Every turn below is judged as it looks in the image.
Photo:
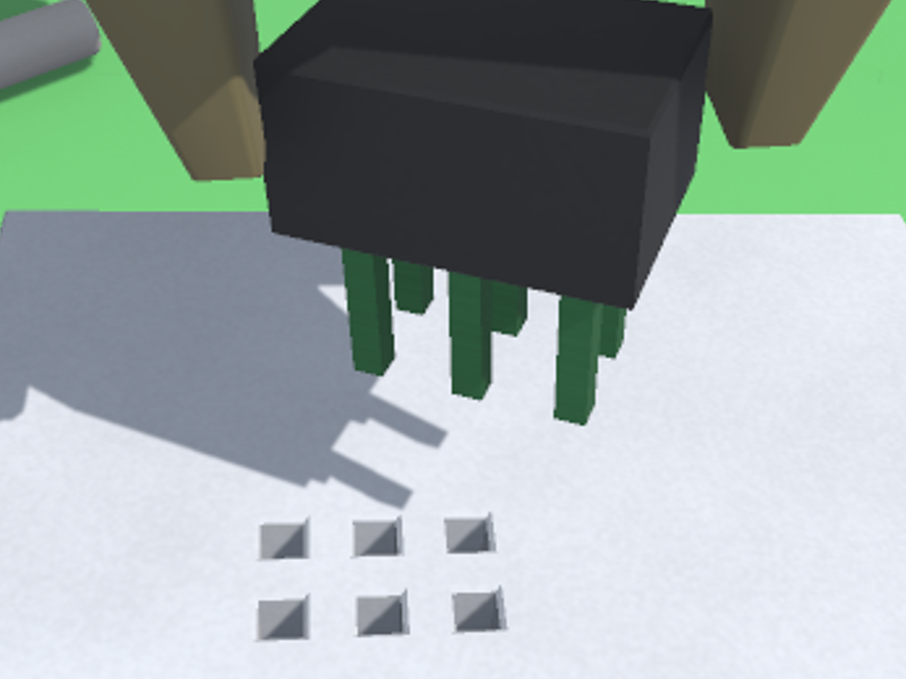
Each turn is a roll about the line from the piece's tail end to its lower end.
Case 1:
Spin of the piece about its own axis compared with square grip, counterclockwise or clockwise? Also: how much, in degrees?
Clockwise, 26°
